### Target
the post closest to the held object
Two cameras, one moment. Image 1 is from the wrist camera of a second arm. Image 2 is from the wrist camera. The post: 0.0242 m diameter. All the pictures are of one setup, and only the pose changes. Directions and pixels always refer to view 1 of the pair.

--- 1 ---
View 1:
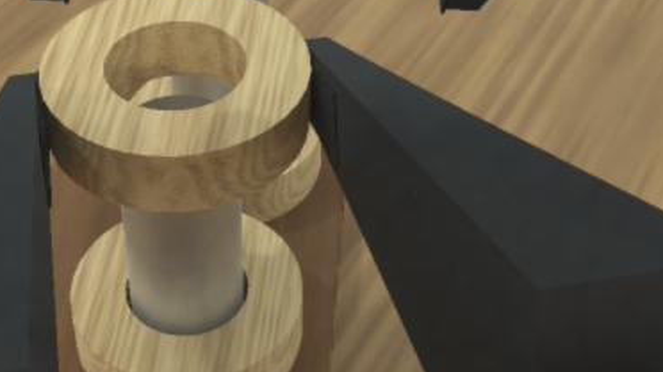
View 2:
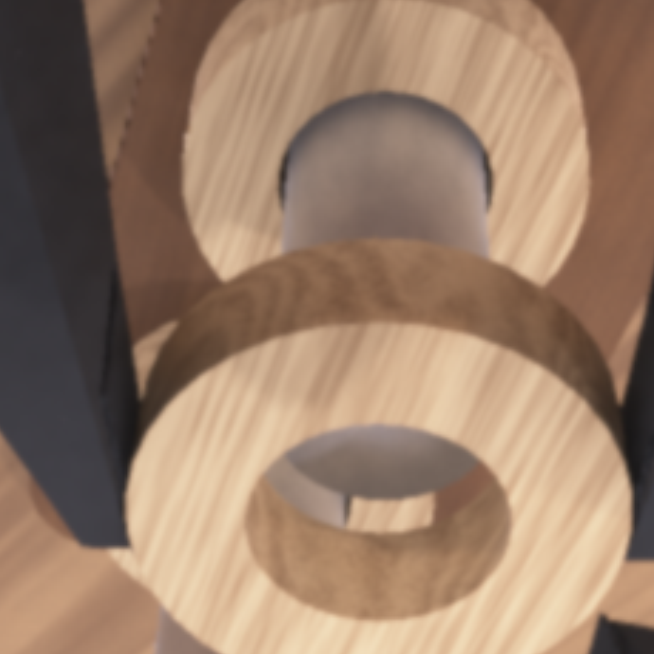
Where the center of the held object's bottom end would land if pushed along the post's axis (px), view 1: (179, 136)
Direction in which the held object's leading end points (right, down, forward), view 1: [0.02, 0.79, 0.61]

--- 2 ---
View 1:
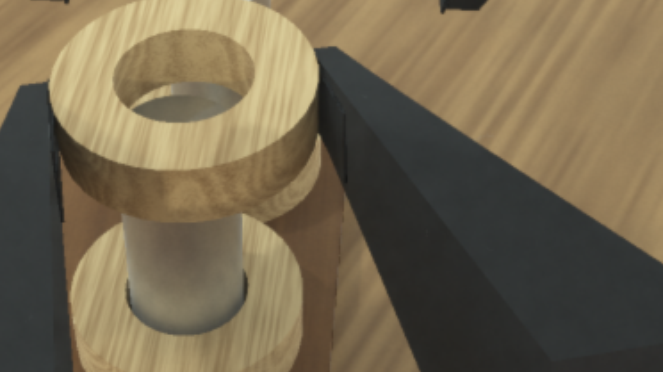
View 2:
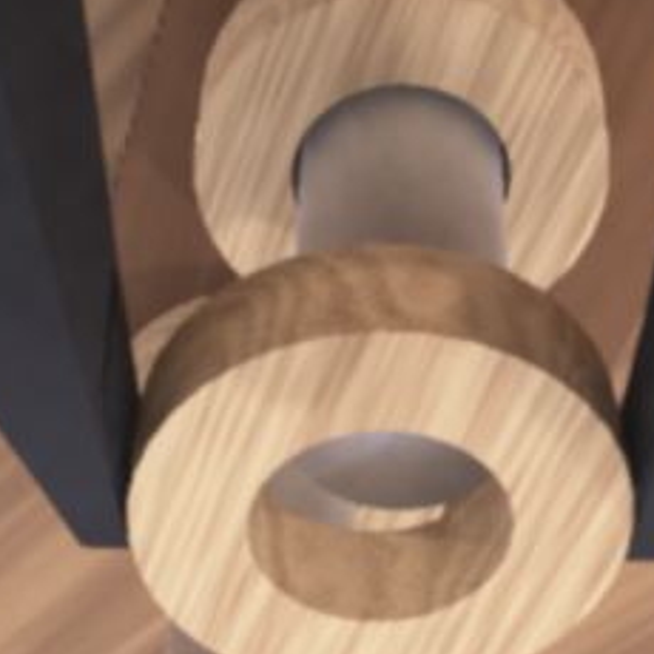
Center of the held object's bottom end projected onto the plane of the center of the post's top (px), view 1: (189, 133)
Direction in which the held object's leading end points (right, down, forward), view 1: [0.04, 0.77, 0.64]

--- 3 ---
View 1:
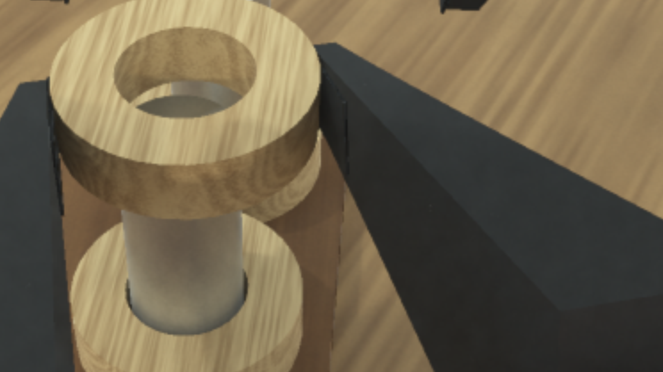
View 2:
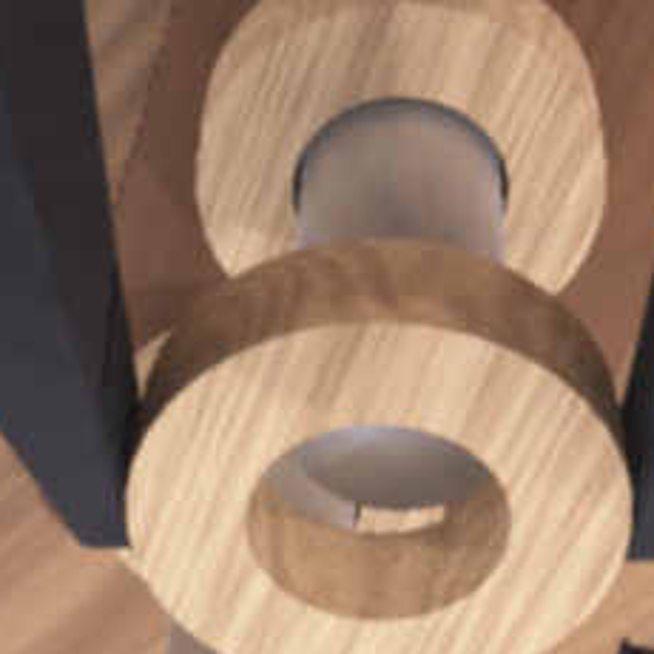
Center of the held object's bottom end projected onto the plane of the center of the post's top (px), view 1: (188, 136)
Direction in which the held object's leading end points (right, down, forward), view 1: [0.02, 0.78, 0.62]
